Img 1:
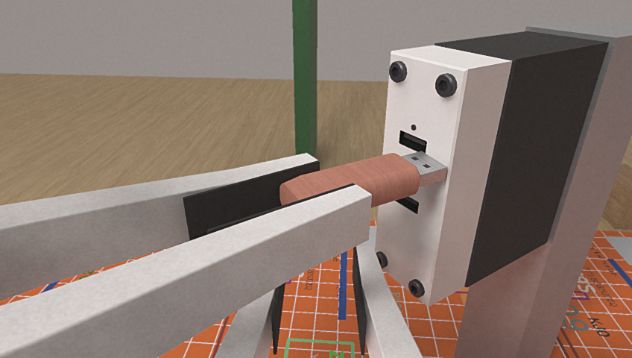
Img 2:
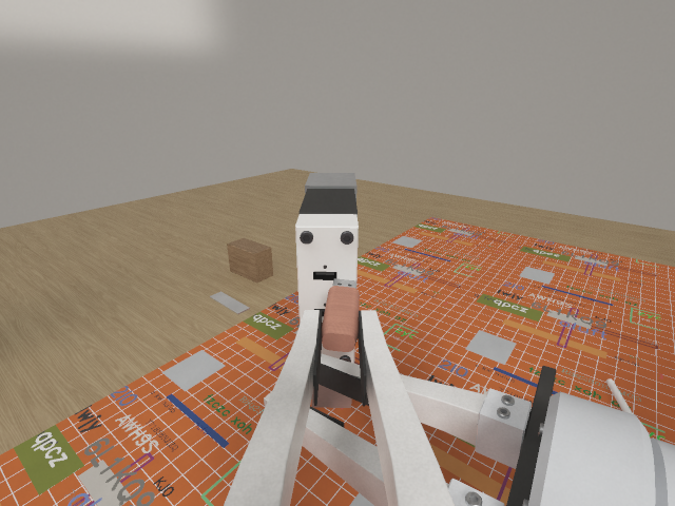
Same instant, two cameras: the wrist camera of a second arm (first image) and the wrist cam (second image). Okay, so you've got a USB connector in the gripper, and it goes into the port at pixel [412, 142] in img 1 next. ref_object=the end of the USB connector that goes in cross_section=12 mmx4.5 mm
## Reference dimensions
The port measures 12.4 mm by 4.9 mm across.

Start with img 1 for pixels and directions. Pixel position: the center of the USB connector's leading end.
x=433, y=164
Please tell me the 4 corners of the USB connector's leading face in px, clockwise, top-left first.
x=421, y=150, x=448, y=167, x=445, y=179, x=419, y=162
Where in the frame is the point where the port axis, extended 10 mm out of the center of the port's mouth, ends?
x=389, y=148
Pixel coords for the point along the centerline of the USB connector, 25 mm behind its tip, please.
x=368, y=182
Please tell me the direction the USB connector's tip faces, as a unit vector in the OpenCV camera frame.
[0.87, -0.22, 0.44]
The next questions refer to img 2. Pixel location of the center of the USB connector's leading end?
x=344, y=283
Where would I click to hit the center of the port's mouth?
x=325, y=275
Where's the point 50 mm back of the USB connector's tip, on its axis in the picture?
x=338, y=342
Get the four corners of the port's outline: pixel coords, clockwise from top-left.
x=313, y=271, x=337, y=271, x=337, y=280, x=313, y=280
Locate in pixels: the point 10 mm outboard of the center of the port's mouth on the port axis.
x=324, y=285
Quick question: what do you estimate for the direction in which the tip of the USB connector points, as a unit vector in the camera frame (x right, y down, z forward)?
[0.07, -0.39, 0.92]
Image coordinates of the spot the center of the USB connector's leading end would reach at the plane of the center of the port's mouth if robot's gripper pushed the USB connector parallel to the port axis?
x=344, y=282
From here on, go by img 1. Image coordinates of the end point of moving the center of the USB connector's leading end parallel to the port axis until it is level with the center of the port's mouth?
x=434, y=164
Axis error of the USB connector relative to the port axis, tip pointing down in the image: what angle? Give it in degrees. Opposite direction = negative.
2
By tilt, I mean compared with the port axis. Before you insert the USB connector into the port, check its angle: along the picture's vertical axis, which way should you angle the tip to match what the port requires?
Up
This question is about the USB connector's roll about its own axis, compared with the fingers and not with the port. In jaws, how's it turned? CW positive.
+5°
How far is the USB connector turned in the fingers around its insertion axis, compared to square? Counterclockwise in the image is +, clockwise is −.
-5°
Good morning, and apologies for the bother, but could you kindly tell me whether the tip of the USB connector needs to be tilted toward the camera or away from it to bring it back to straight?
Away
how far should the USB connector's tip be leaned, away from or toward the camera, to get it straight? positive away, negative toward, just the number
+3°
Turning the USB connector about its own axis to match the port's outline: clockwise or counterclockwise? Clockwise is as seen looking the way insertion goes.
counterclockwise
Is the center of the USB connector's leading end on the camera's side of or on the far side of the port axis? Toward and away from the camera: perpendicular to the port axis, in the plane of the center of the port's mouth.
camera's side
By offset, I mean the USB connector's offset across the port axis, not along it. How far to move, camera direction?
6.6 mm away from the camera.
